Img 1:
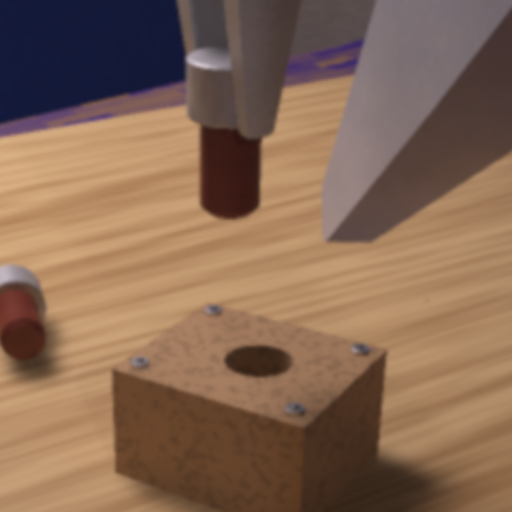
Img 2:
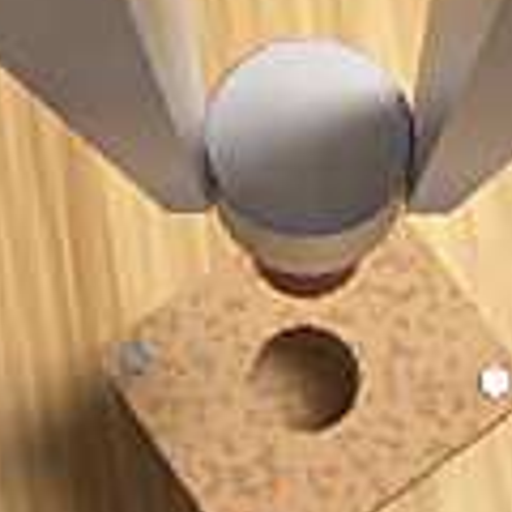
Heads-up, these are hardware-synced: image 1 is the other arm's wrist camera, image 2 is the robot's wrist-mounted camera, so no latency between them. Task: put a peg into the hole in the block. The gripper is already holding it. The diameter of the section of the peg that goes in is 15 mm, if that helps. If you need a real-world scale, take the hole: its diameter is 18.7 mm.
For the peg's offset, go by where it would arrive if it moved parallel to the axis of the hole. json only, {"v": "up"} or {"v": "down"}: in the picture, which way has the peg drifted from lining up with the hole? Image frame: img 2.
{"v": "up"}

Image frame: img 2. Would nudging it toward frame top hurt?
Yes
